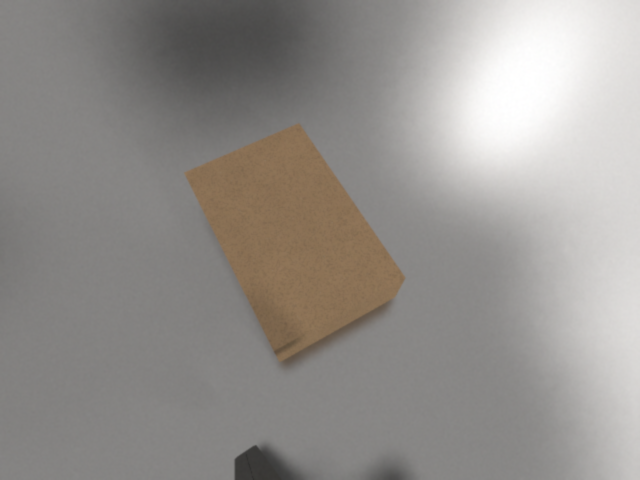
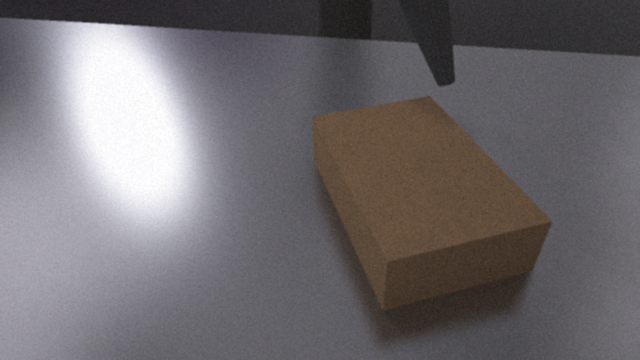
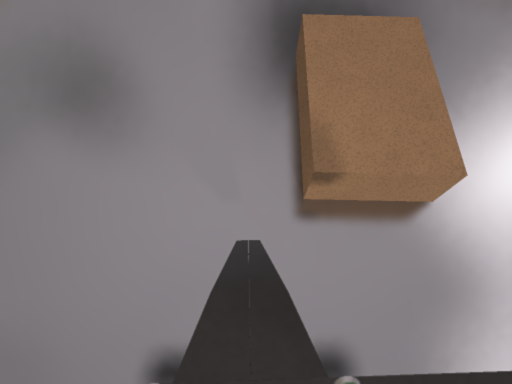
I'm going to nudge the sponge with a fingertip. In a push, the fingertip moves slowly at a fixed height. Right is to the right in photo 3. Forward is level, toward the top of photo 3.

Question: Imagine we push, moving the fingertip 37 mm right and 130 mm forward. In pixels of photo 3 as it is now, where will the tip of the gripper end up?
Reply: [311, 38]

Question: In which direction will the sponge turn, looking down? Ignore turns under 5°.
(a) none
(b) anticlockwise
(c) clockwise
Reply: c

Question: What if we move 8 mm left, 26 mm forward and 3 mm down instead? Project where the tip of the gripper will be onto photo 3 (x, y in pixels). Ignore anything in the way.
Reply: [231, 191]
